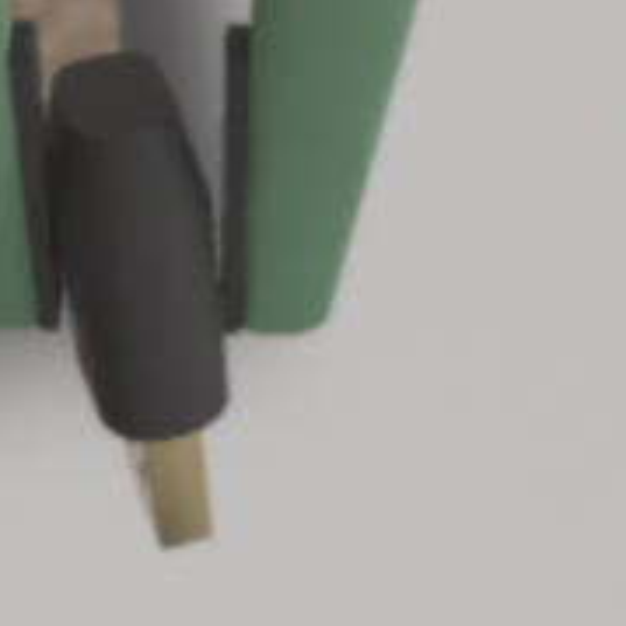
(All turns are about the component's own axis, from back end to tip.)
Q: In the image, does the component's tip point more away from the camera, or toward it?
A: away
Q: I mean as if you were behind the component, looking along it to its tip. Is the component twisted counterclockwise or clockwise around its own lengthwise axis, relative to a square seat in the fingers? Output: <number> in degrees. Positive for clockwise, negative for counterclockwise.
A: -17
